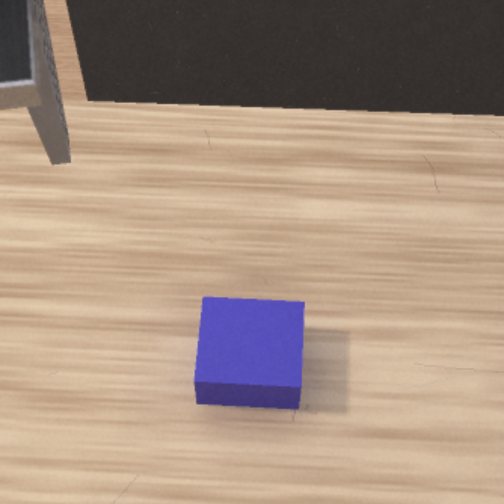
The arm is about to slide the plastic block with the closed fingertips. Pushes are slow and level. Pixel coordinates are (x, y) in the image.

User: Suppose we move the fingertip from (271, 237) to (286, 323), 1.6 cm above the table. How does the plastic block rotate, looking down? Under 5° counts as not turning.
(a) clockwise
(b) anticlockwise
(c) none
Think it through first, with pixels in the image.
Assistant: In the image, it goes mostly down.
The center of mass is at (250, 352). Projected to the push's height, it's at (250, 346).
The push's line passes right of the center of mass.
Pushing down, right of the center of mass, turns it clockwise.
Answer: a
